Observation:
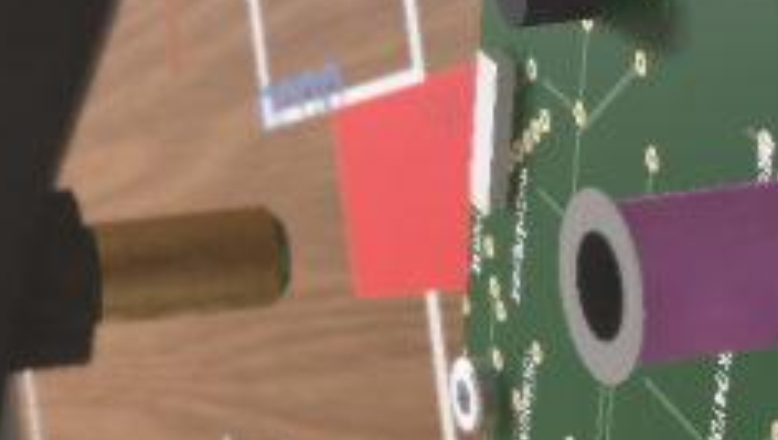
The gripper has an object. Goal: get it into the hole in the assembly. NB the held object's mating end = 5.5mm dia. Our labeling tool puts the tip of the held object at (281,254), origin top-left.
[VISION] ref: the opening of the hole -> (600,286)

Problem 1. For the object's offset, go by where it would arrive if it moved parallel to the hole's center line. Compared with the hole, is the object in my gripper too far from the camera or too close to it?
It's too far from the camera.
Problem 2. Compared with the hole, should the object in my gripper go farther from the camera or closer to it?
It should go closer to the camera.
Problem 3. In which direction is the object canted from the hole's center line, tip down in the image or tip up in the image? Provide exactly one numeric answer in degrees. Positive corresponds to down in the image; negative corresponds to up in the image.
1.3
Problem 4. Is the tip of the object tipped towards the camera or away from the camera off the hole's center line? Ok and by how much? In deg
2.2 degrees towards
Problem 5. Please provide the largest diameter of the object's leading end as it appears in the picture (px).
72
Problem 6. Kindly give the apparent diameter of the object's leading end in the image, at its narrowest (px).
18
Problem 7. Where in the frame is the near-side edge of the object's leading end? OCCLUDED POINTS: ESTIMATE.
(290,252)
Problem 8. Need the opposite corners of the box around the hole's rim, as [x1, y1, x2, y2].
[576, 229, 625, 343]
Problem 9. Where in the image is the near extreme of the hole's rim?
(623,284)
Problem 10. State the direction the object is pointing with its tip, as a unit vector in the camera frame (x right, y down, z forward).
[0.99, -0.11, 0.06]
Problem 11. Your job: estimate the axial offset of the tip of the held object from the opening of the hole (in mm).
16
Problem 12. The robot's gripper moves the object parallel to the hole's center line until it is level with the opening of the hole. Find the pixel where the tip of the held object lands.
(569,217)
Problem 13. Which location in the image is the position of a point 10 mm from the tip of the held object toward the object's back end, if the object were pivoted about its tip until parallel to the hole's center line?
(97,278)
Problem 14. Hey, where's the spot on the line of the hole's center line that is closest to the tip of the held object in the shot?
(306,325)
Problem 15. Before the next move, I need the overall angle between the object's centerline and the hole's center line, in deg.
2.6
